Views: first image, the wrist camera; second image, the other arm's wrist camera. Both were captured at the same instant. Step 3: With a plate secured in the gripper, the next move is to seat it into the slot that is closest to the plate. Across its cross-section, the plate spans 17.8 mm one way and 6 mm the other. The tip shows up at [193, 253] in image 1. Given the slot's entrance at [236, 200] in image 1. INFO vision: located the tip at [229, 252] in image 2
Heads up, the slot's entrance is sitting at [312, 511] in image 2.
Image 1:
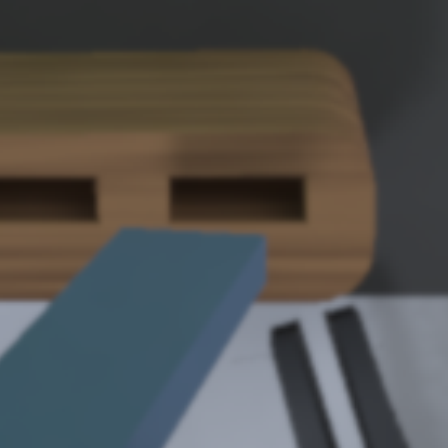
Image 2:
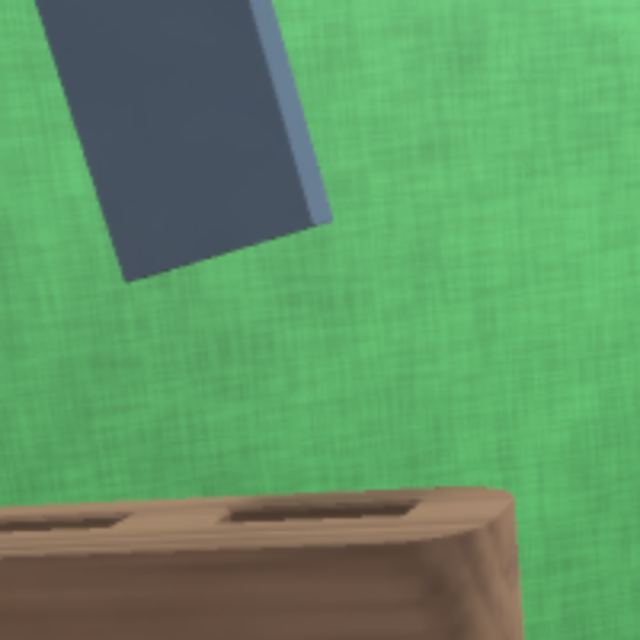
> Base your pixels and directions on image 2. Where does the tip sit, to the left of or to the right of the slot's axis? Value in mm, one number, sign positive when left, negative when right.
4.6
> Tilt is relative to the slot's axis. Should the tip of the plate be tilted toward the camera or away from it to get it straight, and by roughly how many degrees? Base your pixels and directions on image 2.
Away from the camera, 3°
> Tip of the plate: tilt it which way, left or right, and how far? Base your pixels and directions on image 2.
10° to the left
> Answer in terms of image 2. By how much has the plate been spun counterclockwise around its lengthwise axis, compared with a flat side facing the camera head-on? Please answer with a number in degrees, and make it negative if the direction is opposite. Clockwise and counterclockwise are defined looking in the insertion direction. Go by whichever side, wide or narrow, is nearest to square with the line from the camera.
-20
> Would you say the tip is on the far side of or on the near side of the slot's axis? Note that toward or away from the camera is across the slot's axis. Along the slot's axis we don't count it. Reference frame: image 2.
far side
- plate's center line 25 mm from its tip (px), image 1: [140, 322]
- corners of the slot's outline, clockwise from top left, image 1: [168, 177], [305, 177], [305, 222], [168, 222]
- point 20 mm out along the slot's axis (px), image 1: [233, 243]
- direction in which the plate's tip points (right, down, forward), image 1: [0.33, -0.30, 0.89]
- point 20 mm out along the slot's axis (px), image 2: [287, 279]
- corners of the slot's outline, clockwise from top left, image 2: [206, 523], [229, 508], [418, 500], [401, 515]
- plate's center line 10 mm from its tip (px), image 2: [193, 132]
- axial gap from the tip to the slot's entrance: 22.6 mm
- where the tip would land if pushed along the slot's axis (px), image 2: [261, 515]
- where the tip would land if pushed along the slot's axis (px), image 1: [200, 204]
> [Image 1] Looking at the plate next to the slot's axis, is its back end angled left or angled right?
left
